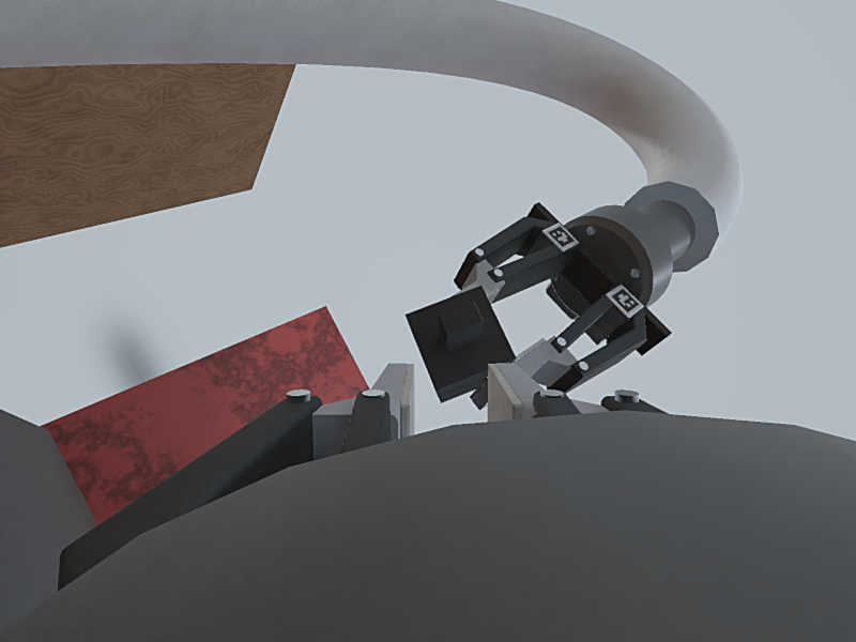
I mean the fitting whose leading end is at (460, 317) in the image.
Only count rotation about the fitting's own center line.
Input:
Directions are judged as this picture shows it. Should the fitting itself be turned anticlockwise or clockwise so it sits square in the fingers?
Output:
anticlockwise
